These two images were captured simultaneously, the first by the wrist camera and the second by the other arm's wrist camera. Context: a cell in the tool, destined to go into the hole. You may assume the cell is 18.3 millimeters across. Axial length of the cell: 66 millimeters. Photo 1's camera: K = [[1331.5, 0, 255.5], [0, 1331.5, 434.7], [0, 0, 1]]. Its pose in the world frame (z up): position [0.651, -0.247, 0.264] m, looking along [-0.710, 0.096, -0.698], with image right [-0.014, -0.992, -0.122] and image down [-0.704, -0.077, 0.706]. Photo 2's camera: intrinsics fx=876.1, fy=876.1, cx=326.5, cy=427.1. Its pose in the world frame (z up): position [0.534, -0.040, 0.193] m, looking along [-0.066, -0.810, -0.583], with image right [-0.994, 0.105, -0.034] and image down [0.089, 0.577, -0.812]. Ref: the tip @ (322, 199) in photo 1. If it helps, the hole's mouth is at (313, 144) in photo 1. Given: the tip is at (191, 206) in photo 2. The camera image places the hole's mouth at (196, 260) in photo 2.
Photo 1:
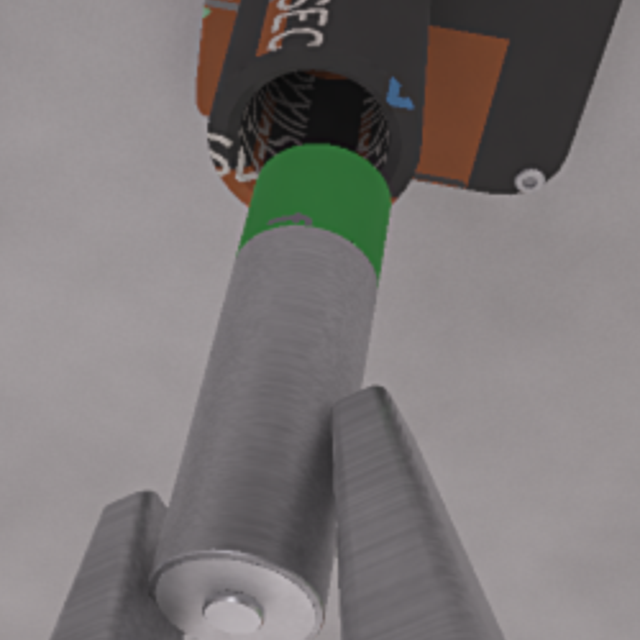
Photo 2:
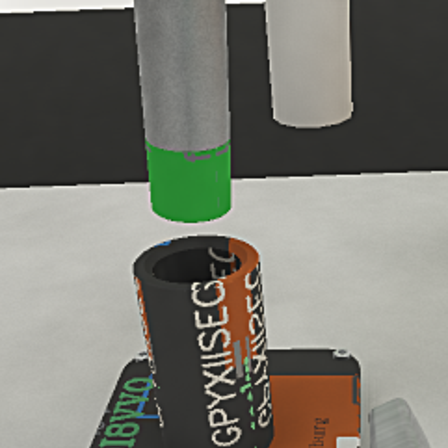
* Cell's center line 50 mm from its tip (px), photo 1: (259, 492)
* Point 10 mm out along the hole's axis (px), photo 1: (306, 185)
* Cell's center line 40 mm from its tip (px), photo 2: (181, 20)
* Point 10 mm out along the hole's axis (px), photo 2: (190, 219)
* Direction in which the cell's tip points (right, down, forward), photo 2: [-0.04, 0.79, 0.62]
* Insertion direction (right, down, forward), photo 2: [0.03, 0.81, 0.58]
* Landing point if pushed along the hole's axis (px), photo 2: (198, 255)
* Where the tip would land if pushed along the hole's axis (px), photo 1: (330, 148)

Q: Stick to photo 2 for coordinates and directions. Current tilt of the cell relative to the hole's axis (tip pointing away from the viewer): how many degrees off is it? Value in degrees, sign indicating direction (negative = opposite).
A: 3.1

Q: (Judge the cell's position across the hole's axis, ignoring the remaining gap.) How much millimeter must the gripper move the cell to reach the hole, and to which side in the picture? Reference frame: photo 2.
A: 0.6 mm to the left

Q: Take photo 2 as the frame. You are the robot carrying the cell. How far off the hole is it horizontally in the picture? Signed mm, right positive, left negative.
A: +0.6 mm

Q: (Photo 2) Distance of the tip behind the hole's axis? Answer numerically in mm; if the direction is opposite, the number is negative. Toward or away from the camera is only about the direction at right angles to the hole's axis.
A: 2.3

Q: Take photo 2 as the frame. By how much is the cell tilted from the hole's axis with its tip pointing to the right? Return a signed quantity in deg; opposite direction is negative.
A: -3.8

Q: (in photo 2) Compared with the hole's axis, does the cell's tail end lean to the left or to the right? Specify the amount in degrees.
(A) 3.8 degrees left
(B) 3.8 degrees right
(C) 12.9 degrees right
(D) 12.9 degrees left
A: B

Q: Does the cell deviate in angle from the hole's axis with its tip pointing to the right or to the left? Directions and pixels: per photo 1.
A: Right

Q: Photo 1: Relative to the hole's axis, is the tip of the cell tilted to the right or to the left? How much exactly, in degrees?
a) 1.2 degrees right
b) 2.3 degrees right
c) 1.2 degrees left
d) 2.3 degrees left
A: b
